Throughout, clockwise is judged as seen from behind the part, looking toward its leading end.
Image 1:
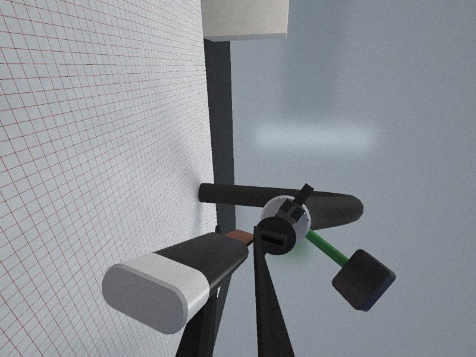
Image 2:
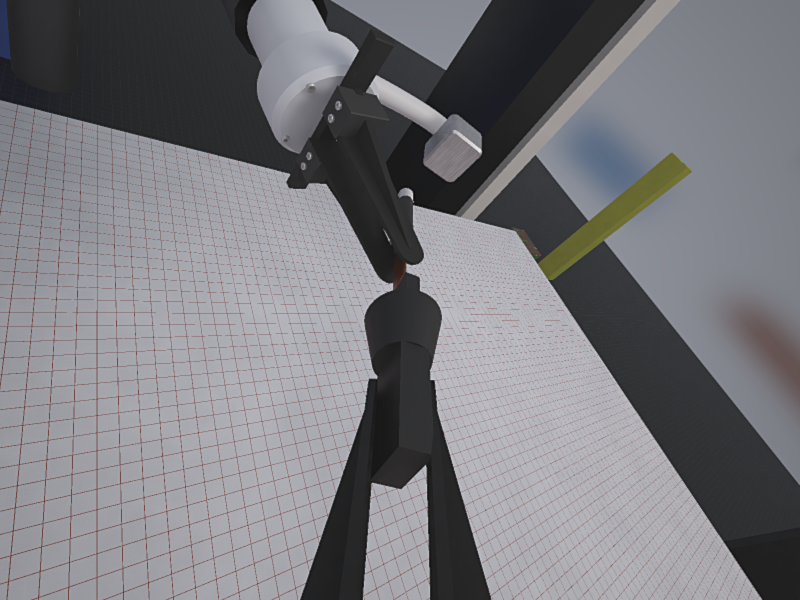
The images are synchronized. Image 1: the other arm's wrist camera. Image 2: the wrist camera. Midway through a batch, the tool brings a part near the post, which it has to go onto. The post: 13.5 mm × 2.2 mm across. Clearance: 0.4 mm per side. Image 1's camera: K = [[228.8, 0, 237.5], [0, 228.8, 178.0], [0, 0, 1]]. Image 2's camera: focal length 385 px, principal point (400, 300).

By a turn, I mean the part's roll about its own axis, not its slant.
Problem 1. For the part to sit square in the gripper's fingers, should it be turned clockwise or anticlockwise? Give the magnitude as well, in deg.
anticlockwise, 23.4°

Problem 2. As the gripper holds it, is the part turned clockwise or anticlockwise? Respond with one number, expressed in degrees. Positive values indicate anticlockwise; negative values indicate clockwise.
-23.4

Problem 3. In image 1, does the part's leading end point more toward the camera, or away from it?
toward
